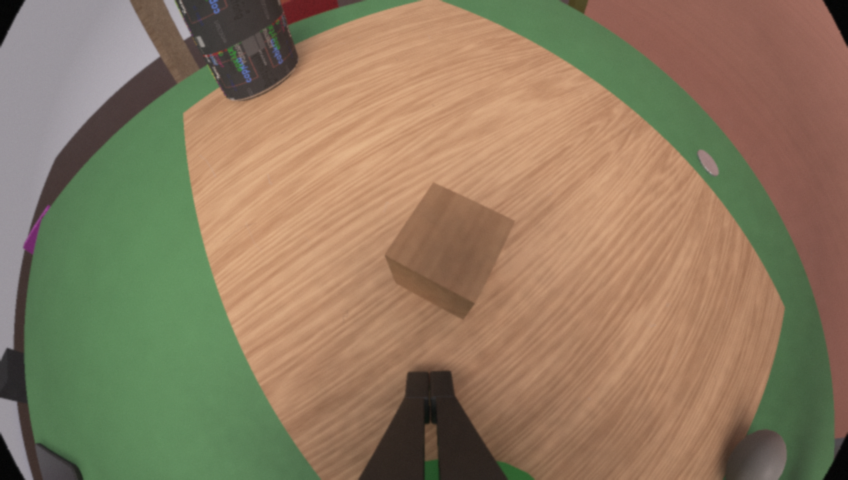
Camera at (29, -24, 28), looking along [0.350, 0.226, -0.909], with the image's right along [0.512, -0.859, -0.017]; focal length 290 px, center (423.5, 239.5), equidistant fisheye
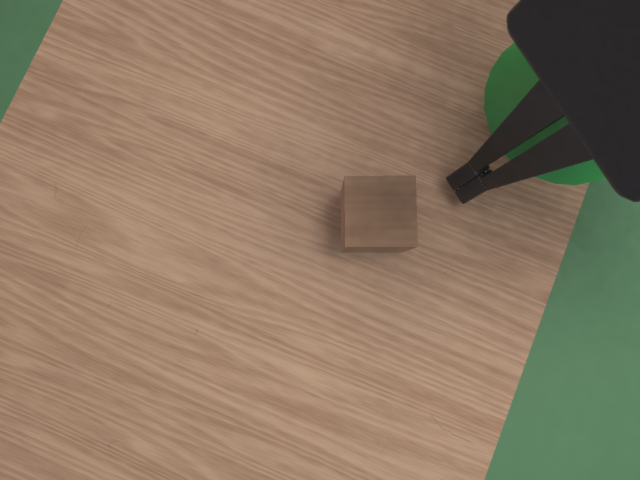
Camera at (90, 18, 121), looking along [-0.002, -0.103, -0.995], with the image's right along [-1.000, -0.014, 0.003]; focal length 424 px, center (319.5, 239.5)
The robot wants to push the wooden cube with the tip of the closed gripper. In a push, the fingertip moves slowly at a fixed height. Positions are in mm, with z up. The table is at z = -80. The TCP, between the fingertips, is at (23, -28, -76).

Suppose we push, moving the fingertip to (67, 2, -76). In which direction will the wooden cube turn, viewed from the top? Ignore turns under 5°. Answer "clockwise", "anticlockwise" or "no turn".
clockwise

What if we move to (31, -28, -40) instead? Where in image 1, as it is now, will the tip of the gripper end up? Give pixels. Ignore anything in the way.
(448, 364)

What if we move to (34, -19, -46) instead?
(421, 336)

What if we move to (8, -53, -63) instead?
(474, 462)
